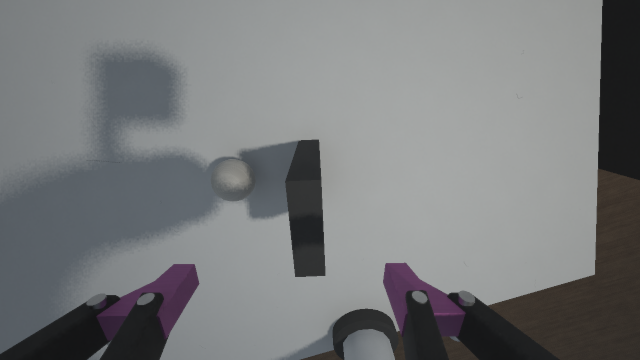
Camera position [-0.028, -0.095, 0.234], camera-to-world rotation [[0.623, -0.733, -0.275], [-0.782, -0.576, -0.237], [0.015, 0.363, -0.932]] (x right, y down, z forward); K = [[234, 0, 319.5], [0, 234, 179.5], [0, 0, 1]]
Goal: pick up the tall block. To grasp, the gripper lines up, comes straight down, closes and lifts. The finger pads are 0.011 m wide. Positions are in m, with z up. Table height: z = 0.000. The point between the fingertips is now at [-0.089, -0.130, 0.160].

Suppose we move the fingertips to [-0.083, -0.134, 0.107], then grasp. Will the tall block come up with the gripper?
Yes.

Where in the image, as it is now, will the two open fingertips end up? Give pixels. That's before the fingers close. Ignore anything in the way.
[248, 206] and [371, 206]

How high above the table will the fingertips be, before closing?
0.107 m

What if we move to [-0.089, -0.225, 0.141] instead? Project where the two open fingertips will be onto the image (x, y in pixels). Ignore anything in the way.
[364, 329] and [493, 328]

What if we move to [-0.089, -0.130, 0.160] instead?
[196, 275] and [382, 274]

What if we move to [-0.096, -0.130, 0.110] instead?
[230, 220] and [353, 220]

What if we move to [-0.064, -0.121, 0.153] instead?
[213, 210] and [405, 210]

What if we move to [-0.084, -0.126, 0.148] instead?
[207, 243] and [377, 242]

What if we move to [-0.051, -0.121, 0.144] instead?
[239, 176] and [420, 176]

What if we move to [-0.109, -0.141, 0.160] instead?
[196, 316] and [368, 314]

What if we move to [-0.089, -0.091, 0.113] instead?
[173, 176] and [310, 176]
